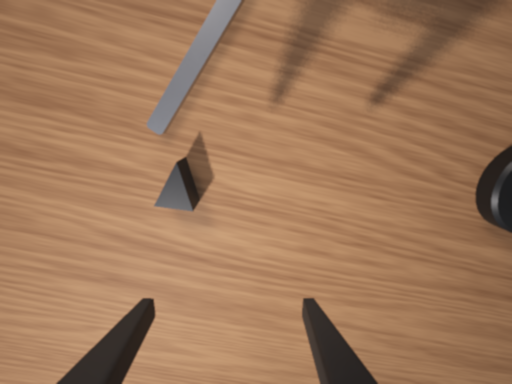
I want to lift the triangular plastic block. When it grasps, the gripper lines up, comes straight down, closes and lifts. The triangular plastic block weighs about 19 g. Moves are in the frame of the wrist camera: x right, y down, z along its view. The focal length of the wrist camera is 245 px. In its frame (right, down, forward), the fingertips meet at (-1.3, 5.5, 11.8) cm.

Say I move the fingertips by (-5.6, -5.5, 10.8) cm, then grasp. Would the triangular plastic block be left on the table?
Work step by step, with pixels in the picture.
Open fingertips: (142, 191) and (219, 192)
Their height above the table: 1.0 cm
Way in: clear.
The fingers overlap it by 2.1 cm from their tips.
Width at the pads: 2.9 cm
Once gripped, the pads press on it about 20° from head-on.
Weight: about 19 g
Center of mass: (179, 188), 0.5 cm horizontally from the middle of where it's gripped
The pads can hold that.
Answer: No

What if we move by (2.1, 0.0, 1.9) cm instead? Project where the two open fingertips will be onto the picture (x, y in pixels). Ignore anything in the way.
(207, 290) and (334, 290)

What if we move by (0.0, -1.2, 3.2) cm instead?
(176, 262) and (292, 262)
